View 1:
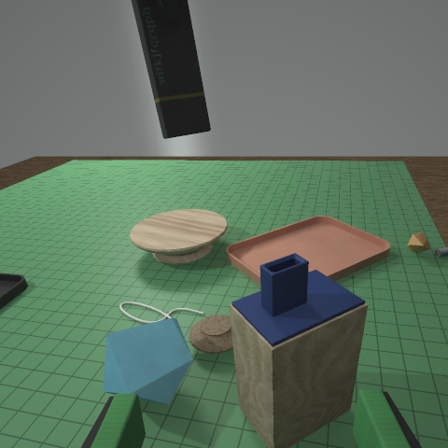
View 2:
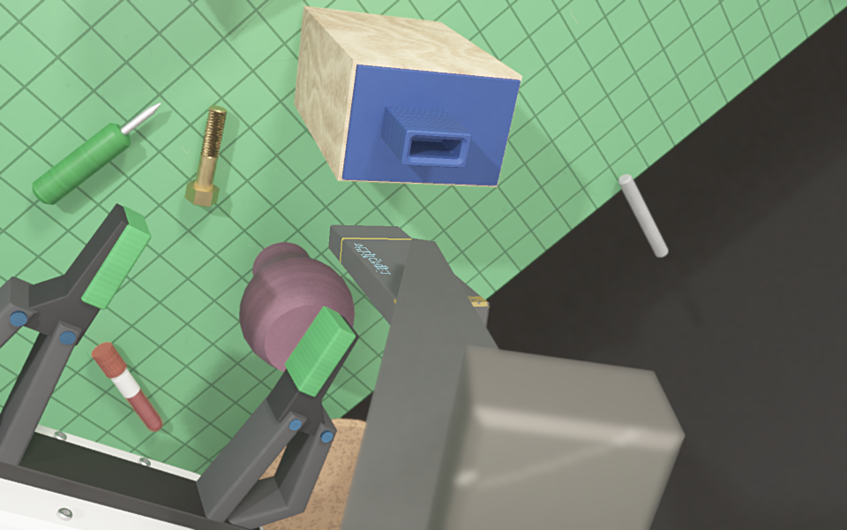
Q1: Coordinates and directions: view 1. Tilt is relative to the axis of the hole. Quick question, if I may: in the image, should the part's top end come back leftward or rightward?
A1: It should come back 5.7° rightward.
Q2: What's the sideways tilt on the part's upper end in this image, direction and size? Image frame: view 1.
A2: Left, 5.7°
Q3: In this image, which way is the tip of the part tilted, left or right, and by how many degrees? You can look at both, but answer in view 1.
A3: Right, 5.7 degrees
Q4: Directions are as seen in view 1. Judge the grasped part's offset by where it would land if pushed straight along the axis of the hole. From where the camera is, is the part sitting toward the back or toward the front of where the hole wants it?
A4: front
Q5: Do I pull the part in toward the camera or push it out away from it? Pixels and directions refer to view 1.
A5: Push it out away from the camera, 19.4 mm.
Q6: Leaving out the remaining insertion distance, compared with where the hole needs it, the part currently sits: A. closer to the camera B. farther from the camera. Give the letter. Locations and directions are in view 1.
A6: A
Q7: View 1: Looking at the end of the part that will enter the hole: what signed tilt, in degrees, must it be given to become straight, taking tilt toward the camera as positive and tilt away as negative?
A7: -9.4°
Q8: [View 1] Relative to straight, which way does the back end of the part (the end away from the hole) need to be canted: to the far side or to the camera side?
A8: Camera side
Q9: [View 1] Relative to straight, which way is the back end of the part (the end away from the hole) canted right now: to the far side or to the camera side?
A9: Far side
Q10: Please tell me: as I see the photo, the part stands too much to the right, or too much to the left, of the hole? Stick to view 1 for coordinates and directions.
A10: Too much to the left
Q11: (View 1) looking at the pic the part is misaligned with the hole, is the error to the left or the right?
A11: to the left
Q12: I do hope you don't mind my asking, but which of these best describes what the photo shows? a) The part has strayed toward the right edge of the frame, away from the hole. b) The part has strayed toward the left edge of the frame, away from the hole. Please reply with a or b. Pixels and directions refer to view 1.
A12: b
